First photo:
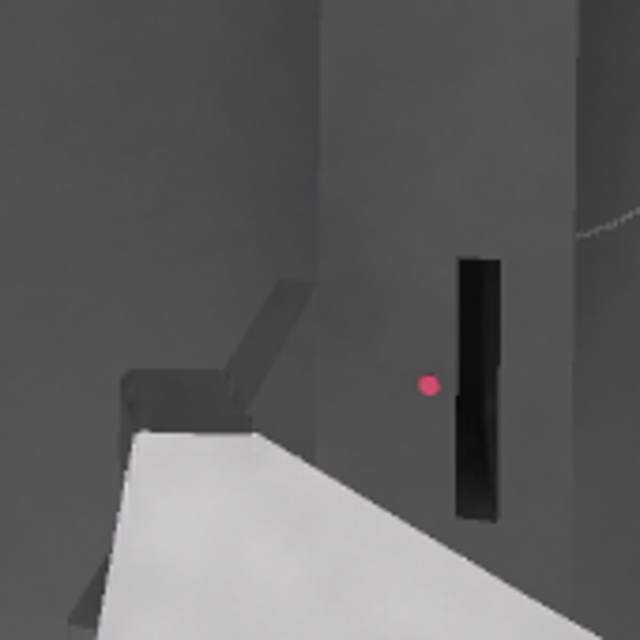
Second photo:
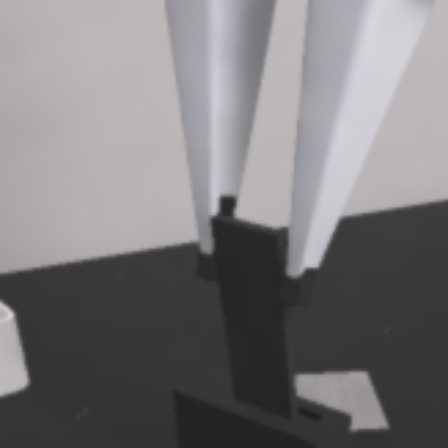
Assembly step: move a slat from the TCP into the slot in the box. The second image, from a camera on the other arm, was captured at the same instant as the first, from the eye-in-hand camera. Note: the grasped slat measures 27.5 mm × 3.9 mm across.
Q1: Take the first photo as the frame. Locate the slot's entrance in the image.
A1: x=477, y=389
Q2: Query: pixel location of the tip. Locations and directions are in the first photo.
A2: x=297, y=411
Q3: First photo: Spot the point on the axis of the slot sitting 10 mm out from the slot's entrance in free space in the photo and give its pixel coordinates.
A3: x=483, y=426
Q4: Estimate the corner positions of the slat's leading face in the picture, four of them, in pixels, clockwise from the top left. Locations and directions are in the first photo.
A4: x=280, y=277, x=317, y=282, x=314, y=546, x=277, y=538
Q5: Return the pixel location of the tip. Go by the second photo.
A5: x=265, y=407
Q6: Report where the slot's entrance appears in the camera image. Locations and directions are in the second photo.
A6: x=291, y=407
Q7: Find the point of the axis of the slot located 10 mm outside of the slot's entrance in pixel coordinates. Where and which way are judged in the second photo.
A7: x=291, y=385
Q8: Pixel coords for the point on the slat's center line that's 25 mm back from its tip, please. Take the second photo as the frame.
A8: x=259, y=350
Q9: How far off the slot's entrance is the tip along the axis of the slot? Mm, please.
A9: 9.0 mm
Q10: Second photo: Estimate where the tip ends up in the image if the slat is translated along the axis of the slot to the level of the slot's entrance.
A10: x=266, y=427
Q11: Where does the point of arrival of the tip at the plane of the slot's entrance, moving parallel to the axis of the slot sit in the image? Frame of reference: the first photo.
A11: x=302, y=379
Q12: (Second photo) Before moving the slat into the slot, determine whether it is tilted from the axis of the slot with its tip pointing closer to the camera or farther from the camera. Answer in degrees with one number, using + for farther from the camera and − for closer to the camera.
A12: 6
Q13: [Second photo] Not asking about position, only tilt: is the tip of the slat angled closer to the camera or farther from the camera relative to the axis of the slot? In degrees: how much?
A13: 6 degrees farther
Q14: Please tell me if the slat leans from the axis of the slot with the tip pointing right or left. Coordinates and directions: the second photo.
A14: Right
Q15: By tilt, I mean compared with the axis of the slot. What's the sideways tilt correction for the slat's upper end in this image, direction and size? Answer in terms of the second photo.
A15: Right, 4°
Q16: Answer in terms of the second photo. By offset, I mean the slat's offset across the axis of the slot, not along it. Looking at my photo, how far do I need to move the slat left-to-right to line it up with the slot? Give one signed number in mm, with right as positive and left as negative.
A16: +10.1 mm
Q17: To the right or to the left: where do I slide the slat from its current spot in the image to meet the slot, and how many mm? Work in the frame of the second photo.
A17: To the right, 10.1 mm
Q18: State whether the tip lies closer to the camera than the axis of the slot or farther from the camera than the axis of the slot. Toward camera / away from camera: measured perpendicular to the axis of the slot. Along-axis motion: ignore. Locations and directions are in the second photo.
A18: Closer
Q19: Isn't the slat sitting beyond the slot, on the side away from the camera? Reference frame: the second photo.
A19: No
